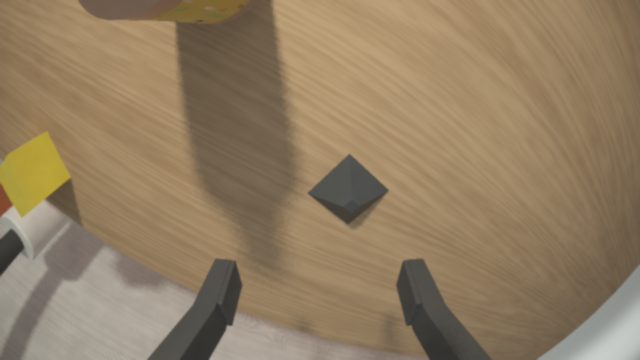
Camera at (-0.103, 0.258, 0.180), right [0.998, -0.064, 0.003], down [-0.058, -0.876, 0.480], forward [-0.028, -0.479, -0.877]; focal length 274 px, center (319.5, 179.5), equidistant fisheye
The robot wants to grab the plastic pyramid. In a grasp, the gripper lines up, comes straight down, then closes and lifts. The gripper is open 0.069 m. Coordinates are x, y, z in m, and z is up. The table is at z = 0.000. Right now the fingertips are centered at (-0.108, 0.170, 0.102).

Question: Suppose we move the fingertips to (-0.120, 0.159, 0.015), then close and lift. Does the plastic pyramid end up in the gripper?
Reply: No

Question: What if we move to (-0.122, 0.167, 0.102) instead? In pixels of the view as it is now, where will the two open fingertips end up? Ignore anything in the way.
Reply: (213, 277) and (367, 281)

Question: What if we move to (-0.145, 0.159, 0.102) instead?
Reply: (178, 285) and (316, 295)

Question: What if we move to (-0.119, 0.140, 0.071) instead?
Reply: (246, 268) and (364, 269)

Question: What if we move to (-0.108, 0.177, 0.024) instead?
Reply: (265, 175) and (371, 175)
